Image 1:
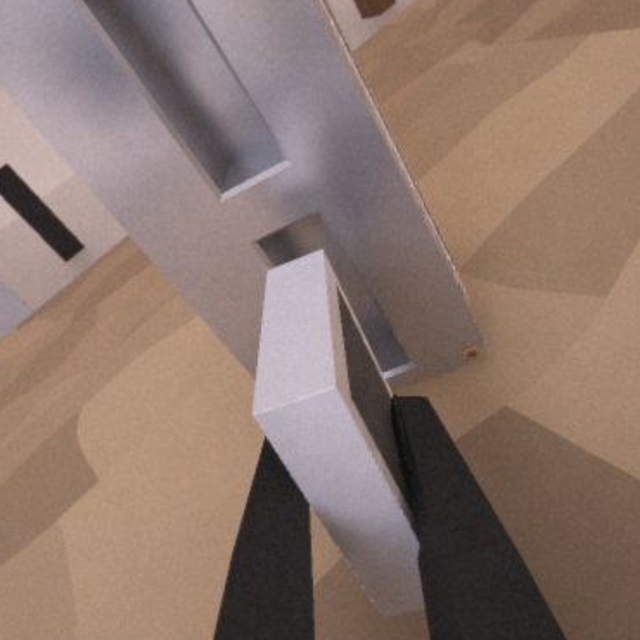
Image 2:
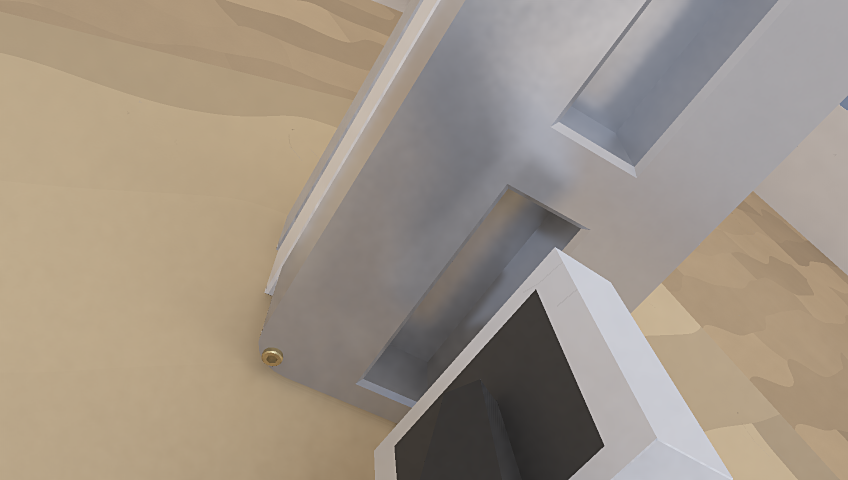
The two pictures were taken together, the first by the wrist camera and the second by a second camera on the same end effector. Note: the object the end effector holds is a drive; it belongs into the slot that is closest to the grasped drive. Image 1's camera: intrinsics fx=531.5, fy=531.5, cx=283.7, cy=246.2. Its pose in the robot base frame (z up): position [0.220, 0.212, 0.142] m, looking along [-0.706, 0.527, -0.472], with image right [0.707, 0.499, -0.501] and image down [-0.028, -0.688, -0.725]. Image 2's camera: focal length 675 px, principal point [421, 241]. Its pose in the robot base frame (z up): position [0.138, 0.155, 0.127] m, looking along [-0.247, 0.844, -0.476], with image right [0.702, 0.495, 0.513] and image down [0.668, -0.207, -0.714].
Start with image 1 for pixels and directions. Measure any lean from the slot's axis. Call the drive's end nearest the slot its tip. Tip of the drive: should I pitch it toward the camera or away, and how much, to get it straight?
Toward, 7°
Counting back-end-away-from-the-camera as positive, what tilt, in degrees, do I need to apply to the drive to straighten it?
7 degrees
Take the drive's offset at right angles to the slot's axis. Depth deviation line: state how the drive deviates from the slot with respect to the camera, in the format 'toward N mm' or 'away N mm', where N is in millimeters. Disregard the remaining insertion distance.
toward 5.0 mm
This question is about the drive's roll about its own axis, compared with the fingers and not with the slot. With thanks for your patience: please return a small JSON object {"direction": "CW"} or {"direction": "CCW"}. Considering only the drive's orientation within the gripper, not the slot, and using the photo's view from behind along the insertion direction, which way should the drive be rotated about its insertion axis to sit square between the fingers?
{"direction": "CW"}
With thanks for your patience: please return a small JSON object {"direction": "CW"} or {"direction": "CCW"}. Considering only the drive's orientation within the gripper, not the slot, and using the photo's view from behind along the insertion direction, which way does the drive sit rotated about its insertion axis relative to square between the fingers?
{"direction": "CCW"}
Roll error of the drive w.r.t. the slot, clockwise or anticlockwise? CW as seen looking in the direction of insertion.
clockwise
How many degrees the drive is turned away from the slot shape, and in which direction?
5° clockwise
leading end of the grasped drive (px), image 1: [342, 352]
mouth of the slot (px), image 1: [340, 309]
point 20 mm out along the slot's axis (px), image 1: [346, 357]
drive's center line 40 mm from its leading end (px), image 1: [357, 478]
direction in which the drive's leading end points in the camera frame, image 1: [0.02, -0.44, 0.90]
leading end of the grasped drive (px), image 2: [485, 370]
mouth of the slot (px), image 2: [463, 313]
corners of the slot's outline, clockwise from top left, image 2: [508, 191], [582, 232], [427, 410], [362, 382]
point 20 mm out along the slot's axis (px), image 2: [467, 372]
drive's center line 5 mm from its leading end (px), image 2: [489, 387]
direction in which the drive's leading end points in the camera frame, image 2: [-0.09, -0.49, 0.87]
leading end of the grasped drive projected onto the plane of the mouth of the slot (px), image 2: [478, 301]
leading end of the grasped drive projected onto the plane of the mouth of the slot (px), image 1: [336, 297]
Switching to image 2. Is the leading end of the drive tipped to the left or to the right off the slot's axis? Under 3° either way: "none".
left
